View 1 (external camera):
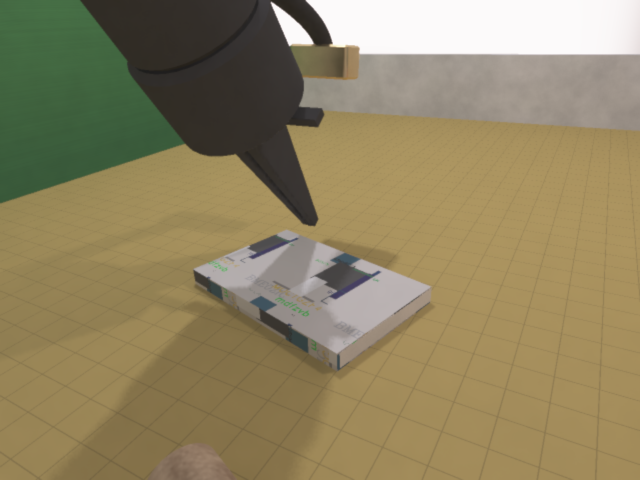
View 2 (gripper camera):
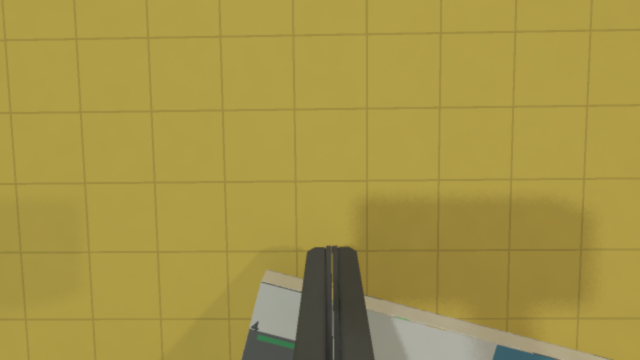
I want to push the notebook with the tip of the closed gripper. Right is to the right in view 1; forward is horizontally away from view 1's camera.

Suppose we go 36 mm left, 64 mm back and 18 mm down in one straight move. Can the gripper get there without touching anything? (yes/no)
no
